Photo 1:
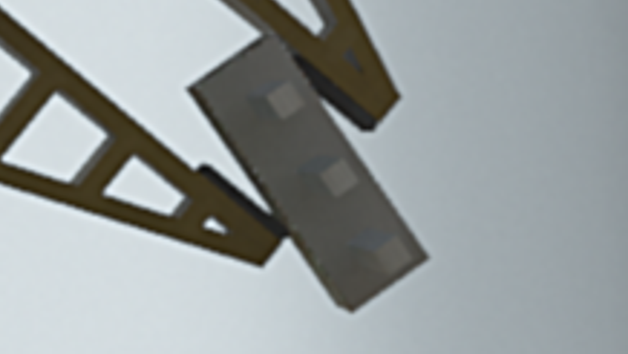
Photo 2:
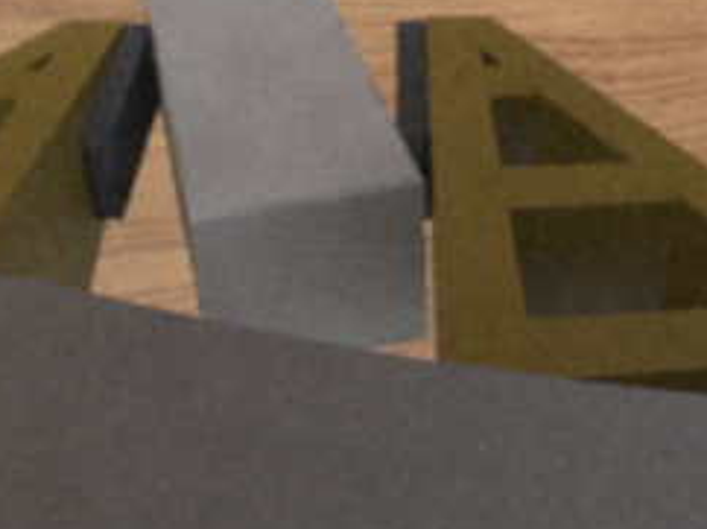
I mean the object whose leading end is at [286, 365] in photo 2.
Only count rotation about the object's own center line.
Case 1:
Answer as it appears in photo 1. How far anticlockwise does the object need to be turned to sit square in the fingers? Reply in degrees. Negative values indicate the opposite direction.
16
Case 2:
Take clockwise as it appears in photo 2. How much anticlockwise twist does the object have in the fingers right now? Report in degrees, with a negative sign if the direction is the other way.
16
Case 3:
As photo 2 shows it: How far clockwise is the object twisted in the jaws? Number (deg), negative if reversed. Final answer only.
-16
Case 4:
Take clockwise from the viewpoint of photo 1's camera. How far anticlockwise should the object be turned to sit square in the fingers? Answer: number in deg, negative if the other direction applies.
16
